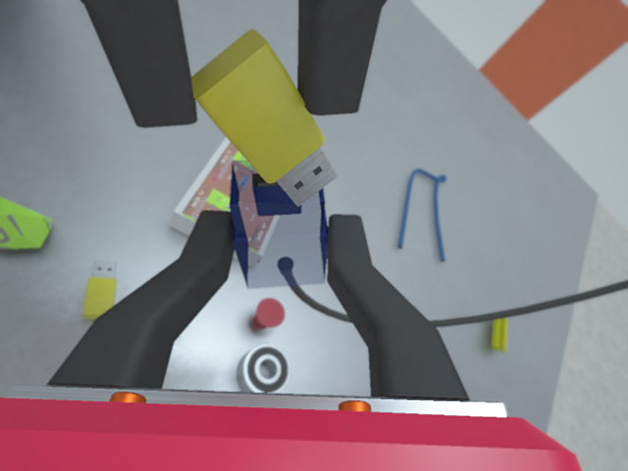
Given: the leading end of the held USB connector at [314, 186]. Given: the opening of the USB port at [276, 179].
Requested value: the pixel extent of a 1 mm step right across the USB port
3.9
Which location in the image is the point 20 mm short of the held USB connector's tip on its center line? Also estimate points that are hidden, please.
[272, 128]
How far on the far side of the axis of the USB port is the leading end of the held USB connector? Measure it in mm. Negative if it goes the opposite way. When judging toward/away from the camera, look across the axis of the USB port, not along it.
-5.6
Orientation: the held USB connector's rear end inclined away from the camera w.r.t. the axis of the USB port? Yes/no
No
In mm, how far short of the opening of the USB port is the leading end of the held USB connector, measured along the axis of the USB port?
2.8 mm
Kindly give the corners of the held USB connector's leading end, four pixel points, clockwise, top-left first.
[290, 196], [329, 166], [338, 176], [298, 207]
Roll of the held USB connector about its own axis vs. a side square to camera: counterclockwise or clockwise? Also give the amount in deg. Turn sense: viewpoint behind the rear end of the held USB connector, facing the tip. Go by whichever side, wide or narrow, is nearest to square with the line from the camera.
2 degrees counterclockwise
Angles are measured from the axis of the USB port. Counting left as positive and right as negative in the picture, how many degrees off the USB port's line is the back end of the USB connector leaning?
25°
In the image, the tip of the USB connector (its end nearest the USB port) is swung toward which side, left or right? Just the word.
right
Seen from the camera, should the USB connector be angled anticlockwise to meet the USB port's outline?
No
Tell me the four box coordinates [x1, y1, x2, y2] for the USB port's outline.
[251, 170, 301, 187]
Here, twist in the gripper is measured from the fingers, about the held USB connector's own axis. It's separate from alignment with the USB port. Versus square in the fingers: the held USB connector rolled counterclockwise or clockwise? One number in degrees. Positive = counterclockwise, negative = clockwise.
+12
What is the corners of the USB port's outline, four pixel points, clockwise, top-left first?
[252, 173], [300, 170], [301, 184], [251, 187]
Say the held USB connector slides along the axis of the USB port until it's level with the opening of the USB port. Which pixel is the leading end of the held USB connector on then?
[314, 194]
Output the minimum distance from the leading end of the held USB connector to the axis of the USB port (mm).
10.8
